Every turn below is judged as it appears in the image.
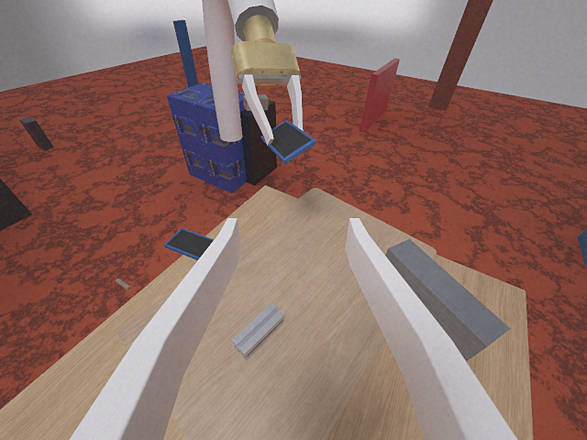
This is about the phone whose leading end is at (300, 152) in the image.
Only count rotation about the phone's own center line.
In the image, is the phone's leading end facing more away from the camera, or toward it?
toward
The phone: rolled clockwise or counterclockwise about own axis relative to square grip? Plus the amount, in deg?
counterclockwise, 28°
